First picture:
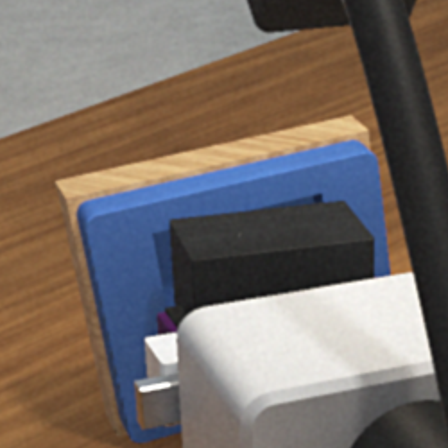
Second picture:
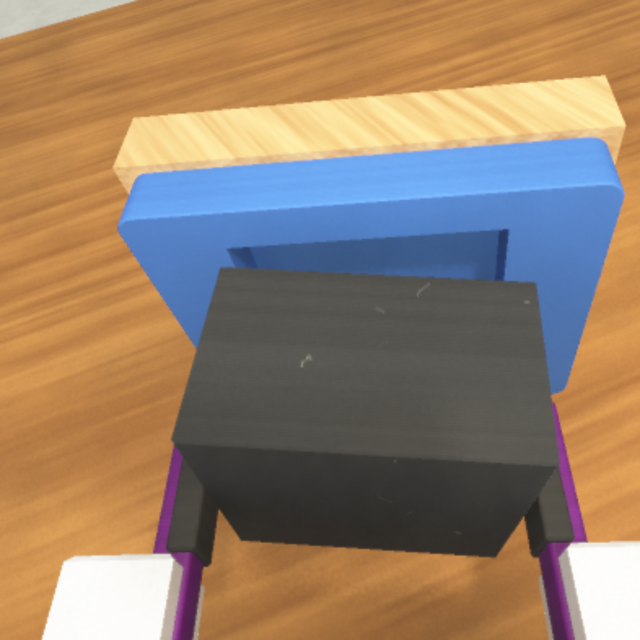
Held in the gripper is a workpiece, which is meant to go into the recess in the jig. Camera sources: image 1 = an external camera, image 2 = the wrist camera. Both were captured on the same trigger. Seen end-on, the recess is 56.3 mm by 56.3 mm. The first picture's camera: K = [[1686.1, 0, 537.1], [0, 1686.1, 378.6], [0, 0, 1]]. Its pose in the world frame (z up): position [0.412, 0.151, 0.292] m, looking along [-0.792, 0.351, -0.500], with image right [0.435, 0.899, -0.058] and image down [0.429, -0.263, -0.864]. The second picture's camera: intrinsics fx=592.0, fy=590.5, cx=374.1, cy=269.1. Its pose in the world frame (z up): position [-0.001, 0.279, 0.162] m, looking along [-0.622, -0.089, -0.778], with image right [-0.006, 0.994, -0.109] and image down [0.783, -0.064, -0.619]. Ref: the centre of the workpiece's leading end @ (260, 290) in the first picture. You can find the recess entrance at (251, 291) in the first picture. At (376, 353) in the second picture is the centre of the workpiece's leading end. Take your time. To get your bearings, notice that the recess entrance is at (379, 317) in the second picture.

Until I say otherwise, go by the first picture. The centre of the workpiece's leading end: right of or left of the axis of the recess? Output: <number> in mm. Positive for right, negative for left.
0
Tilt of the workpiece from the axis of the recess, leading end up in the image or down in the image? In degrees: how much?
0°
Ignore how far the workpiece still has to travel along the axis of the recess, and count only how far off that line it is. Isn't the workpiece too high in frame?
Yes
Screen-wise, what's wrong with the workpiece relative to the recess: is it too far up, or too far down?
It's too far up on the screen.
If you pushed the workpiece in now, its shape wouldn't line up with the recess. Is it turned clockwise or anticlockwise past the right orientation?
It's turned clockwise past it.
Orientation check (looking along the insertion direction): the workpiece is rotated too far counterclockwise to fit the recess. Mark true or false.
False
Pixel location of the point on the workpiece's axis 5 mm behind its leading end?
(264, 296)
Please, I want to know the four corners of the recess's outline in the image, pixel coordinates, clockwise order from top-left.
(152, 233), (321, 193), (342, 344), (181, 388)
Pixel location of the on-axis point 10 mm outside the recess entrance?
(260, 303)
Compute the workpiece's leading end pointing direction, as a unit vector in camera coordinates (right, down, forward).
[-0.38, -0.44, 0.81]
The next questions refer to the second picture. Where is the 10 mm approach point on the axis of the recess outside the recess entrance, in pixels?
(379, 354)
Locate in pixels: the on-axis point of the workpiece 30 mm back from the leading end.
(366, 496)
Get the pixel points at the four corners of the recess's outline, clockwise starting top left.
(226, 248), (509, 229), (494, 370), (288, 380)
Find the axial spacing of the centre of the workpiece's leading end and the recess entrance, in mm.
13 mm
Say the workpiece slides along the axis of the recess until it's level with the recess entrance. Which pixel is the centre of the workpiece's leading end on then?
(376, 302)
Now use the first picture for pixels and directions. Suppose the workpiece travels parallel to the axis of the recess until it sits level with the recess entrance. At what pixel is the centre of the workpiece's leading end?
(248, 274)
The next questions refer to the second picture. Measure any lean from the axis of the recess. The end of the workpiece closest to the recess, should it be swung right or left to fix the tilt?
It should be swung left.
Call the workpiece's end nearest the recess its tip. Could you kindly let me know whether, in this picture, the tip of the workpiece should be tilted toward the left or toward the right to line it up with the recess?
The tip should be tilted toward the left.
